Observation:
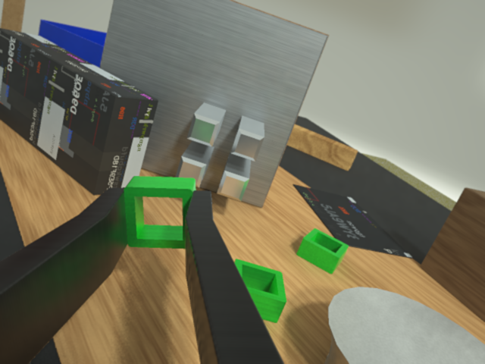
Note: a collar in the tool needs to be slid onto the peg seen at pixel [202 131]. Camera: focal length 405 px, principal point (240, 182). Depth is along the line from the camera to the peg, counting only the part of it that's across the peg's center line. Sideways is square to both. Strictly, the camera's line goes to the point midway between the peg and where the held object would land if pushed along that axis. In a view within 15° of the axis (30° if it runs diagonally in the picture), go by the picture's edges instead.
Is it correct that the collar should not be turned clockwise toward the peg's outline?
No

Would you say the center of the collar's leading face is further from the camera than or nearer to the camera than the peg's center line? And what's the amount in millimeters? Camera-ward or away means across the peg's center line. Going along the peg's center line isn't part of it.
10.5 mm further

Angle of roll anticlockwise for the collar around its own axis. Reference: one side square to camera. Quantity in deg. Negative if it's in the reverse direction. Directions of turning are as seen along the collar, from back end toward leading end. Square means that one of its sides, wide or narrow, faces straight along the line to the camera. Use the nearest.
23.1

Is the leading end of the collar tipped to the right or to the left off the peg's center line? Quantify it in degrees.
2.8° left
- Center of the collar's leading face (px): (165, 205)
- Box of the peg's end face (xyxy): [190, 118, 215, 143]
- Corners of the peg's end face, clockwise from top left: (196, 118), (215, 124), (209, 143), (190, 137)
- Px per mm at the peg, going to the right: 2.1
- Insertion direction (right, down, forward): [0.05, -0.33, 0.94]

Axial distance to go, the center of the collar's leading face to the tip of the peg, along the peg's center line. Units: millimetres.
Unclear from nearly end-on: probably 57 to 78 mm. A side view would settle it.
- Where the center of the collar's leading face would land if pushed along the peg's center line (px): (196, 151)
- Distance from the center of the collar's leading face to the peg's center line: 10.8 mm
